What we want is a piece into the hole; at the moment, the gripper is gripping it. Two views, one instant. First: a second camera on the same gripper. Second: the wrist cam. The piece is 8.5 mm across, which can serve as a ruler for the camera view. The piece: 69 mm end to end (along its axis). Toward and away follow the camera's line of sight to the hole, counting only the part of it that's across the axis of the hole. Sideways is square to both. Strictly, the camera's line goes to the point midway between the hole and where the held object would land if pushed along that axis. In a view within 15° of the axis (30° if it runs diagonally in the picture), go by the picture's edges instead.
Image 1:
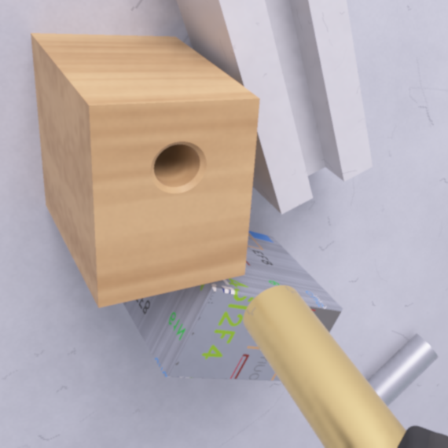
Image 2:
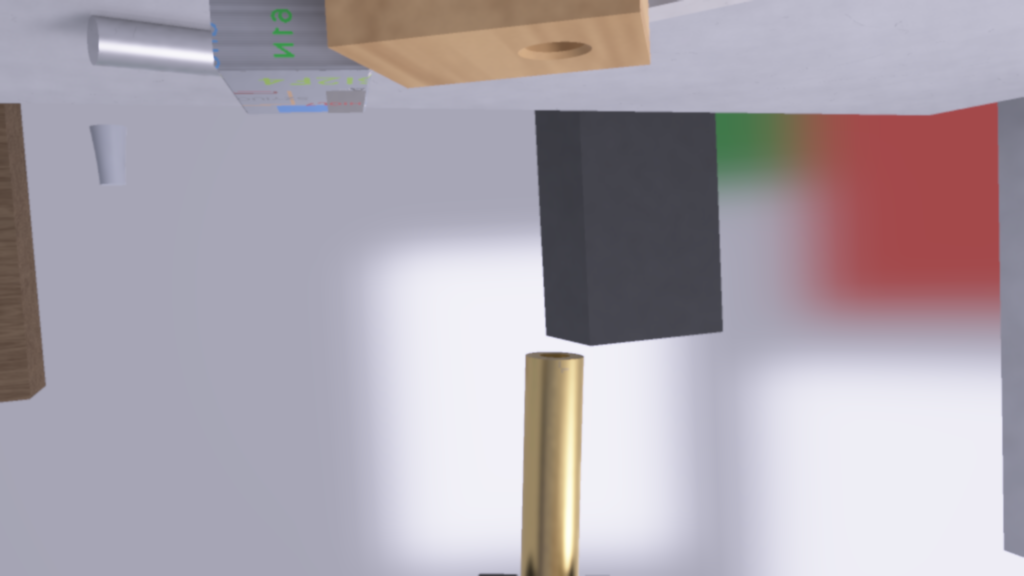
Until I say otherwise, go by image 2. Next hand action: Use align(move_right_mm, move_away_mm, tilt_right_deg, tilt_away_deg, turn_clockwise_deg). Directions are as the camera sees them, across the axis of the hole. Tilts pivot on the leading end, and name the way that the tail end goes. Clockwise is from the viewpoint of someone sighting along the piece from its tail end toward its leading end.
align(2.2, 3.1, 4, 0, 0)
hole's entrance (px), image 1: [179, 167]
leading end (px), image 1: [272, 310]
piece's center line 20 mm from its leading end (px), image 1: [347, 414]
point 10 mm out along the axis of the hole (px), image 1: [200, 191]
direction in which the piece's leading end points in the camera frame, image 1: [-0.57, -0.53, 0.63]
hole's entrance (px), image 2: [555, 51]
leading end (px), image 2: [554, 355]
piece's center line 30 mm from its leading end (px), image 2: [549, 559]
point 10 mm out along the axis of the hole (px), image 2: [558, 121]
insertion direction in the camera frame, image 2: [-0.05, -1.00, -0.06]
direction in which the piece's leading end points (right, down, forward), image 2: [0.02, -1.00, -0.06]
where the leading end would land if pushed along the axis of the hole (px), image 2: [539, 46]
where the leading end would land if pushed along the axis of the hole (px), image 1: [160, 177]
